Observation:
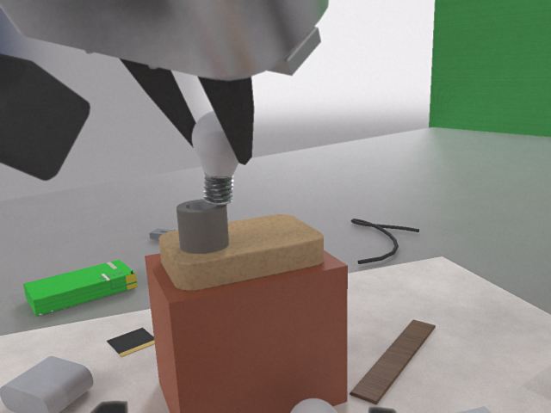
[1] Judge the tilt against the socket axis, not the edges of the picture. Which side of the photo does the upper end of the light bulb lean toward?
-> The right.
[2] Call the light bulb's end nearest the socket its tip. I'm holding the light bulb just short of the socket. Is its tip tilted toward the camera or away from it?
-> Away from the camera.
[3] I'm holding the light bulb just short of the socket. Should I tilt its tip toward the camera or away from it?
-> Toward the camera.
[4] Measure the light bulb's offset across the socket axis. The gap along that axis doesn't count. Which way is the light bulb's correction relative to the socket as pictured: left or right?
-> Left
